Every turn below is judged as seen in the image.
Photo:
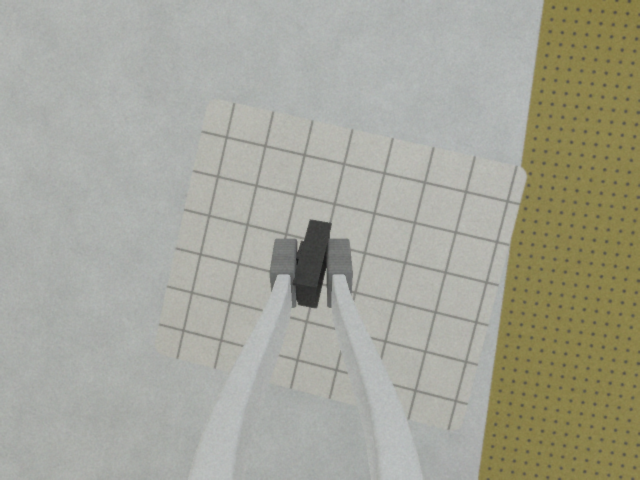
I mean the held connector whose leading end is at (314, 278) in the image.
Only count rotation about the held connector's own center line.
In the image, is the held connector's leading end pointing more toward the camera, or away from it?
Away
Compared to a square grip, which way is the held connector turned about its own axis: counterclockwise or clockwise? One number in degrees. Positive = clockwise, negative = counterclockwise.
+12
